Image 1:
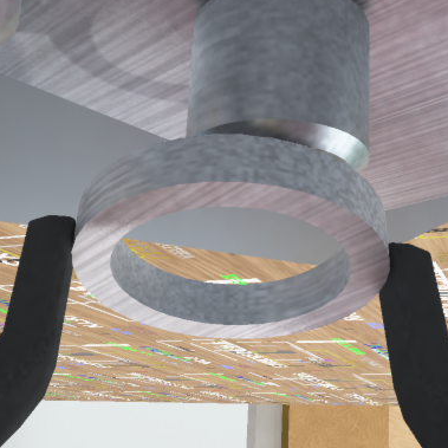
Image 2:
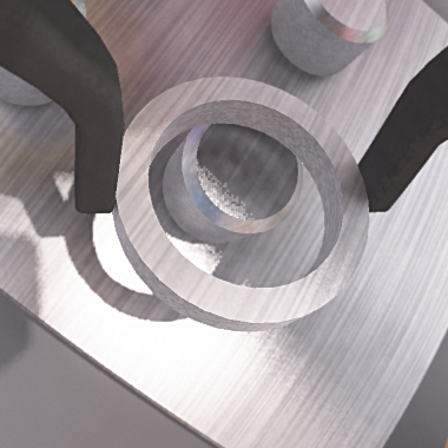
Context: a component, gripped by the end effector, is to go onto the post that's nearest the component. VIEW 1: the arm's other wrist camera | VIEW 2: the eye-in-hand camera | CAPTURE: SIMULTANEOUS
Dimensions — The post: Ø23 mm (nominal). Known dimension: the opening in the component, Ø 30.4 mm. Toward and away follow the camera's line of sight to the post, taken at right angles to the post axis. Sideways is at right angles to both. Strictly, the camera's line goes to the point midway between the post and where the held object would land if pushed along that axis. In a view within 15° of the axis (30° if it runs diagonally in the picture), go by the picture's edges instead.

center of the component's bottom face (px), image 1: (231, 229)
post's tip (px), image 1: (275, 173)
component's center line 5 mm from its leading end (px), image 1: (230, 262)
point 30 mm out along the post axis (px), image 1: (266, 420)
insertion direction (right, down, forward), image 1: [0.05, -0.96, 0.29]
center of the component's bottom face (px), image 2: (238, 204)
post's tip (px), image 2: (249, 165)
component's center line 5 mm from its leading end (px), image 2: (248, 190)
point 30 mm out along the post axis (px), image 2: (334, 102)
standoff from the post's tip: 5.3 mm
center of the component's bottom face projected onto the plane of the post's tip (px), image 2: (227, 210)
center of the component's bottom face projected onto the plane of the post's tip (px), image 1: (233, 191)

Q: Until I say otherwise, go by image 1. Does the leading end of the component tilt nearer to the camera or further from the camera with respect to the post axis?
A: further

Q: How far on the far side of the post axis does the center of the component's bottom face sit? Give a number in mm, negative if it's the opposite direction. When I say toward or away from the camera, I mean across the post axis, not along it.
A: 7.2

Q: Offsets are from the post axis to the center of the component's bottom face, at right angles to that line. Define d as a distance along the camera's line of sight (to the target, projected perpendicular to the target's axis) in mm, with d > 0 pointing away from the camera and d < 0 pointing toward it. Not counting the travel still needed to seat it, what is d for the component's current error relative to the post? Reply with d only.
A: 7.2

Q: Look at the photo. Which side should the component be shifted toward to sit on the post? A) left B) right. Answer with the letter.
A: B

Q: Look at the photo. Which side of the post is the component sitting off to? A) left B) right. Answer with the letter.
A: A

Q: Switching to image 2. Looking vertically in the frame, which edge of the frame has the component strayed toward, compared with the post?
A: The bottom edge
